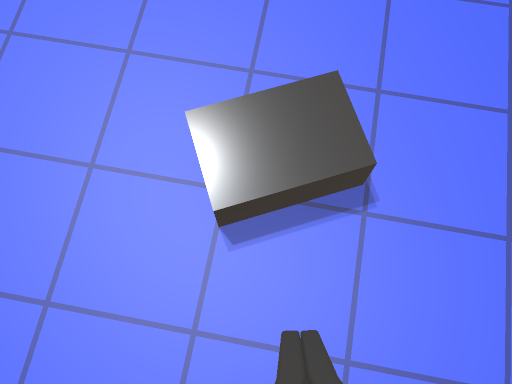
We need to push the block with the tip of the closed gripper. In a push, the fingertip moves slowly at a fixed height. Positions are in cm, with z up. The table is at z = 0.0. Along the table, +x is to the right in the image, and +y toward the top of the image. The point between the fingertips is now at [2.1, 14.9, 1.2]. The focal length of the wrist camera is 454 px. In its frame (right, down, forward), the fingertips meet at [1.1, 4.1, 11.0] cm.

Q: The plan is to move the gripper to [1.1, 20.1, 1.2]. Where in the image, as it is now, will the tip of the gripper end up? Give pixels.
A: [259, 163]

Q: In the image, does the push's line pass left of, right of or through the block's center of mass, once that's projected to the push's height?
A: Left of it

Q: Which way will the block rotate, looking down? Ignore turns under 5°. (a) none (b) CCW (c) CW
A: c
